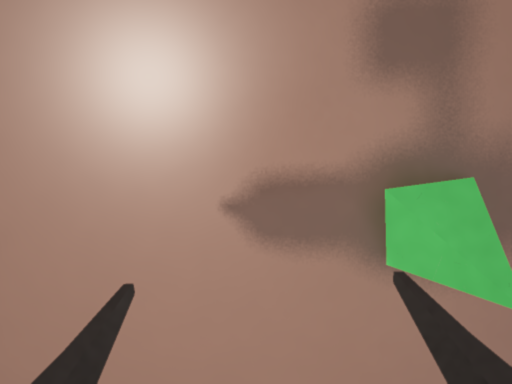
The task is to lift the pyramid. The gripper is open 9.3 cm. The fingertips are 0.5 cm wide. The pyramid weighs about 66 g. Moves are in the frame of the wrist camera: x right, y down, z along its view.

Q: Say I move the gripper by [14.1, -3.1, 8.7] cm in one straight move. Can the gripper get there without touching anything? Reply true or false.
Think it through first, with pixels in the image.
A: Path of the gripper's tip: [263, 281] to [494, 193]
Height above the table: 8.7 cm to -0.5 cm
After 14.7 cm, a finger hits the pyramid at [393, 201].
Answer: false

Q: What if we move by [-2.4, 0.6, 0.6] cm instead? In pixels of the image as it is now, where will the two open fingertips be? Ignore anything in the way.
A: [76, 300] and [322, 289]
